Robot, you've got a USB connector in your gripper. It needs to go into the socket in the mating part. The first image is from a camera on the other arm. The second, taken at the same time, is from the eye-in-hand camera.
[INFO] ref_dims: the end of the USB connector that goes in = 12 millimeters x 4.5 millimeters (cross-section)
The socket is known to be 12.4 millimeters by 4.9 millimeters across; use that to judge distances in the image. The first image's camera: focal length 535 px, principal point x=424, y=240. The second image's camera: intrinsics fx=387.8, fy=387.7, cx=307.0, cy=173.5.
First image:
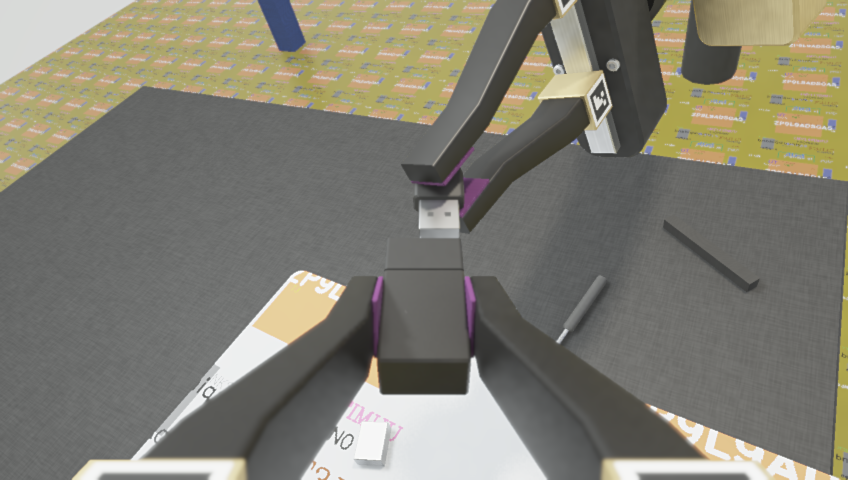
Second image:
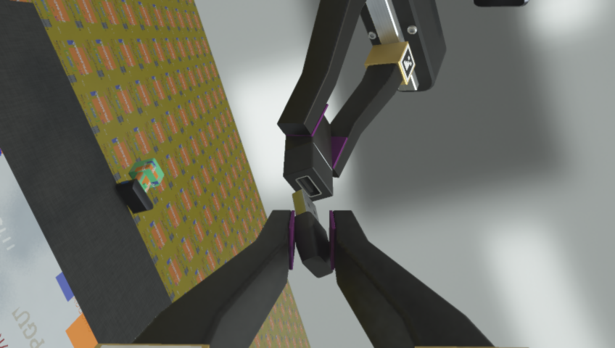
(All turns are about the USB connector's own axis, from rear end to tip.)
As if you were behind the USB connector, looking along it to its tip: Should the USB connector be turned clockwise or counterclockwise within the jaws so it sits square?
Clockwise

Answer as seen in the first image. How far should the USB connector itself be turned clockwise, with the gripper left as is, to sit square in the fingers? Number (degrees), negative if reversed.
-25
